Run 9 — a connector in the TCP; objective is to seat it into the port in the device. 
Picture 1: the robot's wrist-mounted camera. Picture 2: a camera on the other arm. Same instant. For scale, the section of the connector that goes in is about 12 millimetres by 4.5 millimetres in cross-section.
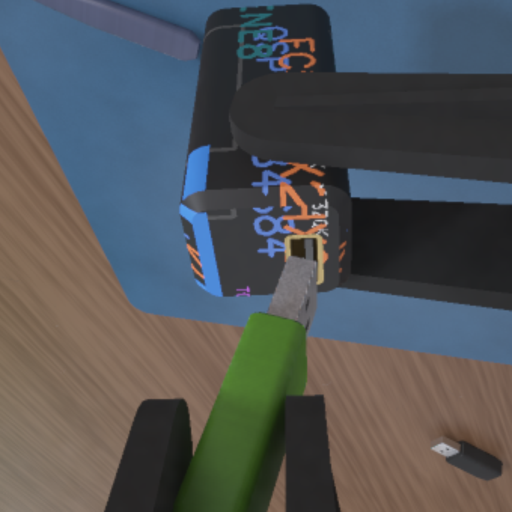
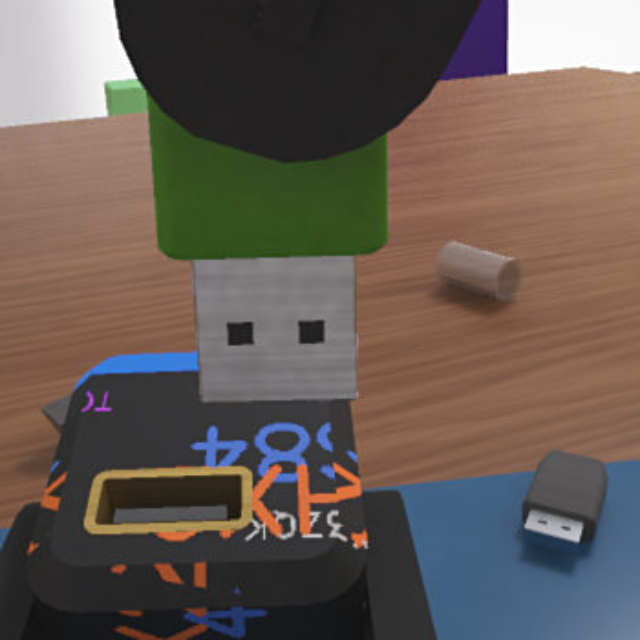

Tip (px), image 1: (303, 281)
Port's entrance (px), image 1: (304, 260)
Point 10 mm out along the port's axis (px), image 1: (306, 307)
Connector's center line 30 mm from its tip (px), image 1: (237, 469)
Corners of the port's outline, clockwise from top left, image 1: (289, 238), (317, 237), (318, 281), (292, 282)
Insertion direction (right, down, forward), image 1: [-0.01, -0.66, 0.75]
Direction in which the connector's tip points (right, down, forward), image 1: [0.29, -0.65, 0.70]
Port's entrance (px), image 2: (170, 499)
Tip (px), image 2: (279, 389)
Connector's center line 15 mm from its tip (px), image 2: (272, 203)
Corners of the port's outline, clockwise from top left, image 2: (103, 479), (242, 474), (241, 520), (93, 525)
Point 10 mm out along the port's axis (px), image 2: (157, 415)
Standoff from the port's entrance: 12.1 mm
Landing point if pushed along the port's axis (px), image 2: (284, 493)
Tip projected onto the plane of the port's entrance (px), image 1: (301, 223)
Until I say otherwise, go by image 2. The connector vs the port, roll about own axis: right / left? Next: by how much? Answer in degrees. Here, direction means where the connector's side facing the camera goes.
Left, 1.5 deg
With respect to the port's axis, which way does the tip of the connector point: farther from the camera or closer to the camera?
Closer
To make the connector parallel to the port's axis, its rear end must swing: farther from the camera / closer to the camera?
Closer
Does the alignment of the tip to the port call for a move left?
Yes
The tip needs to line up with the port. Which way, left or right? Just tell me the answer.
Left
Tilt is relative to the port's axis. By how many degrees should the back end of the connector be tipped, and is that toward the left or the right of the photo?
2.2°, toward the left.
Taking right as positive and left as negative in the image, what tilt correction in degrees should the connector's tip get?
2.2°
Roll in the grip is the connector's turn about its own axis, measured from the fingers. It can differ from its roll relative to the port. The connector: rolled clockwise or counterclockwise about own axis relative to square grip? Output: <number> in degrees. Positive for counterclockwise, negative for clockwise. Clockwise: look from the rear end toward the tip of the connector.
+0.1
